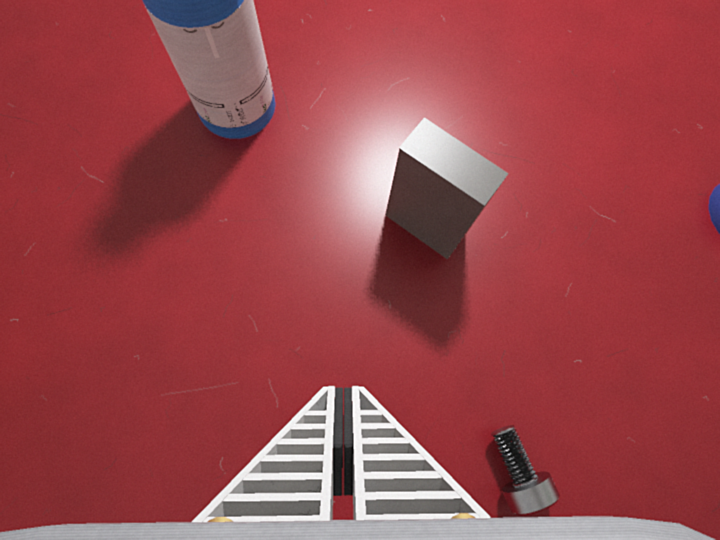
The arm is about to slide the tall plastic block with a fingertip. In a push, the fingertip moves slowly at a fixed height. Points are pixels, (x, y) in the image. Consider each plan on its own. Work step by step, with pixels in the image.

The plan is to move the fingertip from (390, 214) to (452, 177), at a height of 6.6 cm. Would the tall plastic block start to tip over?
Center of mass: (437, 197)
The push is 6.6 cm up, and the edge of the base is 1.4 cm past the center of mass.
Tipping takes table friction over about 0.2, and most tables have more.
Answer: Yes

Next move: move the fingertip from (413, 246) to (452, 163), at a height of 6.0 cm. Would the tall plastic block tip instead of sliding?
Center of mass: (437, 197)
The push is 6.0 cm up, and the edge of the base is 1.4 cm past the center of mass.
Tipping takes table friction over about 0.2, and most tables have more.
Answer: Yes
